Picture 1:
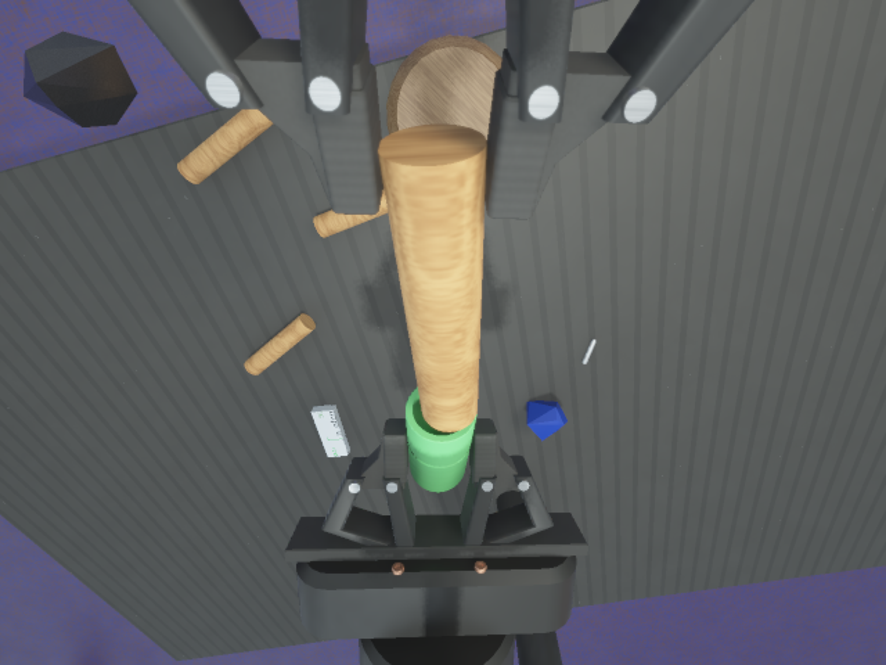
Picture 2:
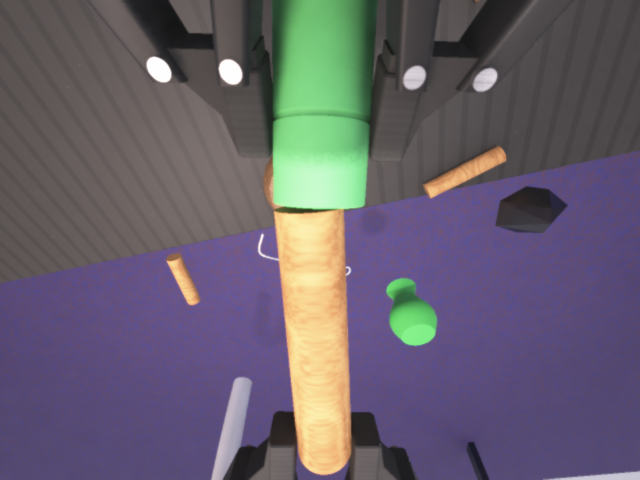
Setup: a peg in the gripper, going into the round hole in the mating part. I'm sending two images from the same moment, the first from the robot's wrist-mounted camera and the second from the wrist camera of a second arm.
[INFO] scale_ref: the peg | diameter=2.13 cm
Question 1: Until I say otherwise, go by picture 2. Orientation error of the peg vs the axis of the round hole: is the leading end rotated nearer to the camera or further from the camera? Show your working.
Leading end at (309, 207)
50 mm back along its center line: (318, 347)
If it were straight, that would be at (306, 351)
The difference has a component of 3.3 px further from the camera
At about 1.76 px/mm, that's 3.3 / 1.76 = 1.9 mm
Its back end leans asin(1.9 / 50) = 2° that way, so its leading end points nearer to the camera
Answer: nearer

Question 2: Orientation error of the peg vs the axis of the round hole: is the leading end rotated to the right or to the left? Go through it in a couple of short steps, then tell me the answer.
Leading end at (309, 207)
50 mm back along its center line: (318, 347)
If it were straight, that would be at (306, 351)
The difference has a component of 12.1 px to the right
At about 2.85 px/mm, that's 12.1 / 2.85 = 4.2 mm
Its back end leans asin(4.2 / 50) = 5° that way, so its leading end points to the left
Answer: left

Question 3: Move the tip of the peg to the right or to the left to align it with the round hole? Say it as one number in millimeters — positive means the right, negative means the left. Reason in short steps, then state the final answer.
Leading end at (309, 207), round hole at (319, 203)
Gap along the axis ≈ 1.4 mm
Pushed straight in, it lands at (309, 203)
Its miss has a component of 10.1 px to the left
Scale that way ≈ 3.28 px/mm
Offset = 10.1 / 3.28 = 3.1 mm
Answer: +3.1
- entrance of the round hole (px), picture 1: (441, 408)
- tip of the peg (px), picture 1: (449, 406)
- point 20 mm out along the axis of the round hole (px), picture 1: (443, 379)
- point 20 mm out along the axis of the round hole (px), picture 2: (317, 266)
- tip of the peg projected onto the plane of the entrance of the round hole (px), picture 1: (449, 408)

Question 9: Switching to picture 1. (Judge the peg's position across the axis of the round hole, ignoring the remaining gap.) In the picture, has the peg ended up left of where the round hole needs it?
No

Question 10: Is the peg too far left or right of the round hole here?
right
